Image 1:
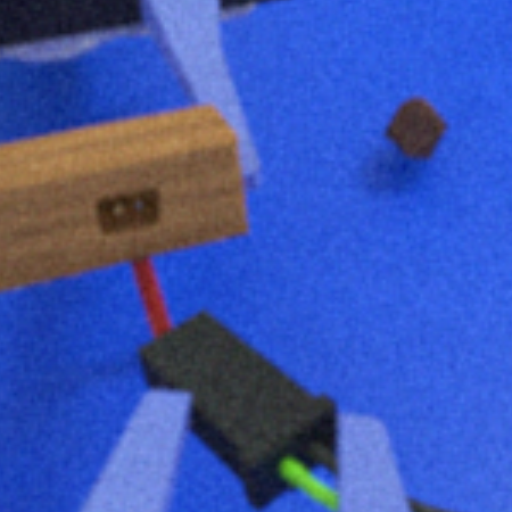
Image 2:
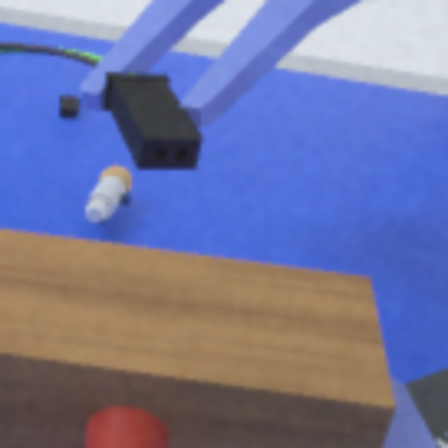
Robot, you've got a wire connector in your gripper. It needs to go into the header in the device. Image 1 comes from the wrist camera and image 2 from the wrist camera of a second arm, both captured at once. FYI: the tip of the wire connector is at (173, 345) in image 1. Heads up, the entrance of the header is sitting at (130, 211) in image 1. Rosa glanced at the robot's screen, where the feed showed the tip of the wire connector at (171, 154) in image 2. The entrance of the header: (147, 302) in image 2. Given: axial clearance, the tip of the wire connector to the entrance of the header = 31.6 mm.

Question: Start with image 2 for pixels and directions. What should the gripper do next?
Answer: Swing the wire connector's back end 21° to the right and 5° nearer to the camera, pivoting on its tip. Roll it 5° clockwise, as seen from its back end. Move the wire connector 0.0022 m nearer to the camera. Then slide it straight in.

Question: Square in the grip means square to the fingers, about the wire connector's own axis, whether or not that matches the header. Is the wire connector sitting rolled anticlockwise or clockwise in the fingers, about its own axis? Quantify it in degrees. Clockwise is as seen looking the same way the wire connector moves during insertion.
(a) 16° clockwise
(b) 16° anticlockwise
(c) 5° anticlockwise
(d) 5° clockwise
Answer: b
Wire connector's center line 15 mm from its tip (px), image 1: (256, 419)
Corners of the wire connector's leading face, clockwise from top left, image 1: (134, 347), (202, 306), (210, 344), (144, 385)
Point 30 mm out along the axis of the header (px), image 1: (169, 321)
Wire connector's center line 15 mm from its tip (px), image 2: (144, 106)
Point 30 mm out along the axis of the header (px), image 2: (171, 147)
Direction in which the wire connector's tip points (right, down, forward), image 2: [0.26, 0.41, -0.87]
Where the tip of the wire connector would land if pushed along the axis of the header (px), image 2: (146, 317)
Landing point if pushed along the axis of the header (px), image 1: (131, 225)

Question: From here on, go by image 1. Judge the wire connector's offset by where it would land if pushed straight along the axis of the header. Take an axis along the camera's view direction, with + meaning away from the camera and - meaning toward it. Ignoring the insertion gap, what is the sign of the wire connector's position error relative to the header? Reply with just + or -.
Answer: +

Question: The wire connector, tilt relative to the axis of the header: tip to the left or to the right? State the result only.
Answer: Left

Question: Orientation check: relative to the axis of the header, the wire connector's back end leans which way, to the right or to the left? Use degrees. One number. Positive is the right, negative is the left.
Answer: 20
